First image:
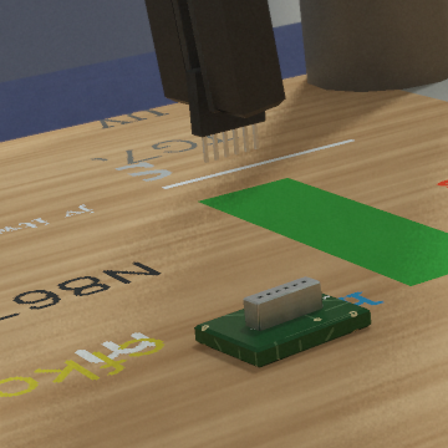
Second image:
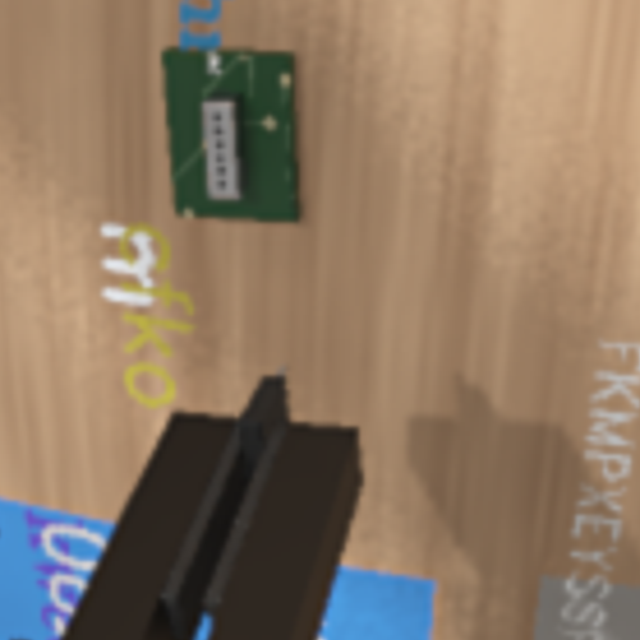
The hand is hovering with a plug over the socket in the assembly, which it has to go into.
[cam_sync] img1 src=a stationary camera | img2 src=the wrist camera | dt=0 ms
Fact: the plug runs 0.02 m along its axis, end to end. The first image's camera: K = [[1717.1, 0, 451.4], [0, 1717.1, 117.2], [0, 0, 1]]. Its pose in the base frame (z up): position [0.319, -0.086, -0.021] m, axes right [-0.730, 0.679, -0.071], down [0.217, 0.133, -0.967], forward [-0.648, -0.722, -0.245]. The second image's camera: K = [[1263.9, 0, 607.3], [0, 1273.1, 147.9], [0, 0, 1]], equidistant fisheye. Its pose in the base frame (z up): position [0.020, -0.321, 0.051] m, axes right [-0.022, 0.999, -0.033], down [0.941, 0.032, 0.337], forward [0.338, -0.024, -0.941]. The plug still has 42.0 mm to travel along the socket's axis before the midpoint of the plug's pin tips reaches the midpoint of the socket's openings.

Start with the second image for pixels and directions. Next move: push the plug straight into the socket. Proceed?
No. Shift the plug 22.0 mm to the left and 25.8 mm toward the top of the picture. Then push it straight in.
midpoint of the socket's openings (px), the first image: (282, 289)
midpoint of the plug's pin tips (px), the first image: (231, 155)
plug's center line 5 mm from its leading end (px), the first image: (229, 132)
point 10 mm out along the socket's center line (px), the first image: (277, 248)
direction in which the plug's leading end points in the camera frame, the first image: [0.06, 0.97, 0.24]
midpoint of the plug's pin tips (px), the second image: (288, 401)
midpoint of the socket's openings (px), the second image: (219, 151)
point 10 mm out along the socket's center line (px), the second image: (202, 171)
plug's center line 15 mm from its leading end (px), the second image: (263, 453)
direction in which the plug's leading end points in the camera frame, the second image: [0.03, -0.33, 0.94]
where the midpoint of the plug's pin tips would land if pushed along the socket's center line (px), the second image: (346, 285)
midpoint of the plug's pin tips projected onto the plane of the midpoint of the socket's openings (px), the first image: (251, 344)
